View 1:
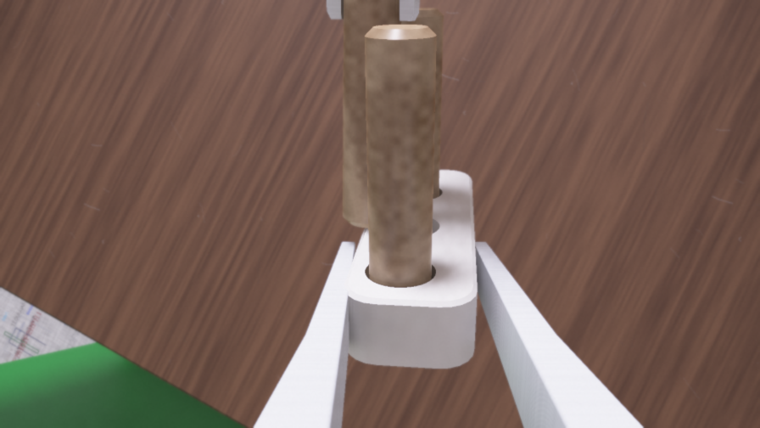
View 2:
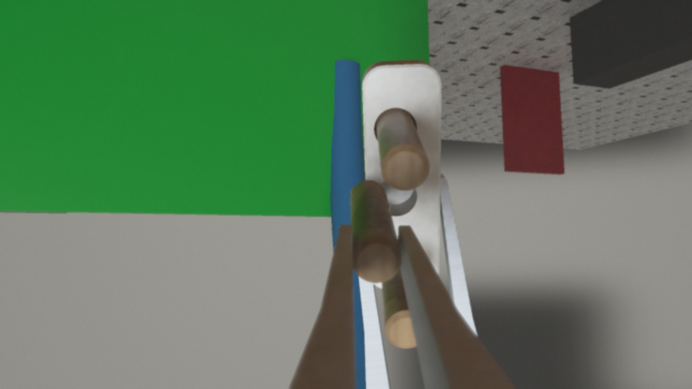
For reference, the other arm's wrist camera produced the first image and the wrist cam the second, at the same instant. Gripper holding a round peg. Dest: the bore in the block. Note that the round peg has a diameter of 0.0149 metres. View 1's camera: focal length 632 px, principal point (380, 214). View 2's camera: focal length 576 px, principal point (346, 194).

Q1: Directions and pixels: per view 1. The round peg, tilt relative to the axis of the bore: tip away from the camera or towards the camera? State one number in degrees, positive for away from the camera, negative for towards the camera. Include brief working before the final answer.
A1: If it were straight, the round peg would be seen about 68° from end-on
It's seen about 71° from end-on
Its back end leans 71 - 68 = 3° away from the camera, so its tip points towards the camera
=> -3
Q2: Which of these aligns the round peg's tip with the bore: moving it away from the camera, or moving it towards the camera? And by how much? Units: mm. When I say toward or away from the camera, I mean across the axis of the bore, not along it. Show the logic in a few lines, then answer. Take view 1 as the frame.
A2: View 1: tip at (368, 221), bore at (409, 225)
View 2: tip at (368, 196), bore at (396, 197)
Let g be the gap along the axis, d the offset away from view 1's camera, and s the offset to the right in view 1
s ≈ -11.4 mm
In view 1 it looks 1.1 mm out along the axis: 0.92 g + 0.38 d + 0.01 s = 1.1
In view 2 it looks -2.2 mm out along the axis: 0.34 g - 0.94 d + 0.04 s = -2.2
Solving: g = 0.5 mm, d = 2.0 mm
=> Towards, 2.0 mm
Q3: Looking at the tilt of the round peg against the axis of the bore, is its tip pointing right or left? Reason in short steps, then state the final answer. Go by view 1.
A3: Tip at (368, 221)
50 mm back along its center line: (372, 38)
If it were straight, that would be at (365, 39)
The difference has a component of 6.4 px right
At about 3.89 px/mm, that's 6.4 / 3.89 = 1.6 mm
Its back end leans asin(1.6 / 50) = 2° that way, so its tip points left
=> Left
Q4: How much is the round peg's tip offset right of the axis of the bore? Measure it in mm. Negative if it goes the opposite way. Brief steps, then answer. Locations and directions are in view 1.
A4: Tip at (368, 221), bore at (409, 225)
Gap along the axis ≈ 0.5 mm
Pushed straight in, it lands at (369, 222)
Its miss has a component of 40.3 px left
Scale that way ≈ 3.54 px/mm
Offset = 40.3 / 3.54 = 11.4 mm
=> -11.4
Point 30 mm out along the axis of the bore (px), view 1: (410, 120)
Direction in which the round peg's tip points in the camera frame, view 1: [-0.02, 0.95, 0.31]
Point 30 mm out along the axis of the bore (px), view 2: (401, 224)
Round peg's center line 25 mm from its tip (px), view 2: (370, 214)
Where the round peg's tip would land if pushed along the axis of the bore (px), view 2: (368, 196)
